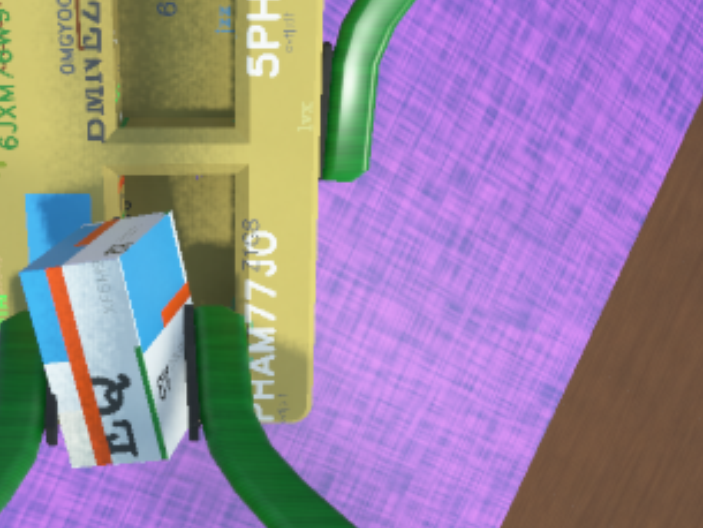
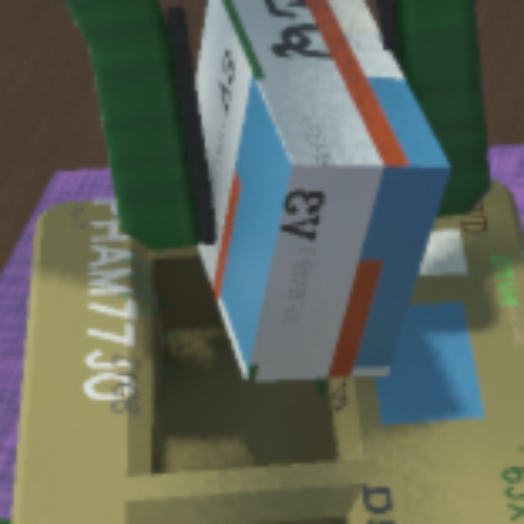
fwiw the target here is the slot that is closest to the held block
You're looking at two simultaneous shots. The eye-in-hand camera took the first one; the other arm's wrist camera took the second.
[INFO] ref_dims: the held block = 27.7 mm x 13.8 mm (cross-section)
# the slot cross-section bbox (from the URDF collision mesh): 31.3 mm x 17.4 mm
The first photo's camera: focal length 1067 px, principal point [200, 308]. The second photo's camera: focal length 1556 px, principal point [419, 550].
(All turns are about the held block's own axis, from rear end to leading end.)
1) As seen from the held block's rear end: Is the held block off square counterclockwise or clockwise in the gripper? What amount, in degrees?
12.0° counterclockwise
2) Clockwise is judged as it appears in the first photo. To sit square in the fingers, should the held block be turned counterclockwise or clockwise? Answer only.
Clockwise
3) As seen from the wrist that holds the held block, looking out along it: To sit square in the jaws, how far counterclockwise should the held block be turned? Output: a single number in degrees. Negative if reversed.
-12.0
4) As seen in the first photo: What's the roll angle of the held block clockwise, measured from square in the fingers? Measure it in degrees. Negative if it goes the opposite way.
-12.0
